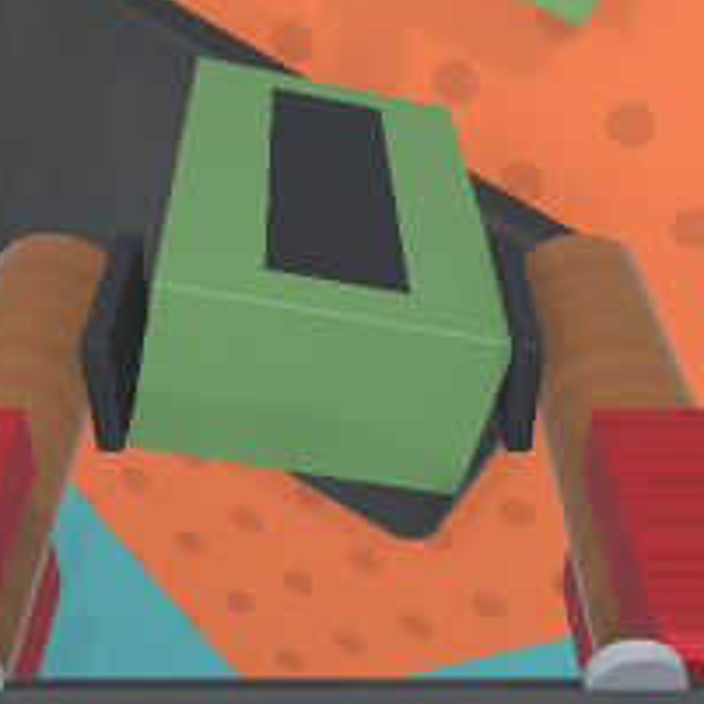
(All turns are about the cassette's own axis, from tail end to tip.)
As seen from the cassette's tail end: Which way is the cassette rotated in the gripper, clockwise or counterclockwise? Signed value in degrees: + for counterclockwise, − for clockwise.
-13
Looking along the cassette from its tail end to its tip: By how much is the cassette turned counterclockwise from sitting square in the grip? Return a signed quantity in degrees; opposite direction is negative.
-13
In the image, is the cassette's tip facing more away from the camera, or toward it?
away
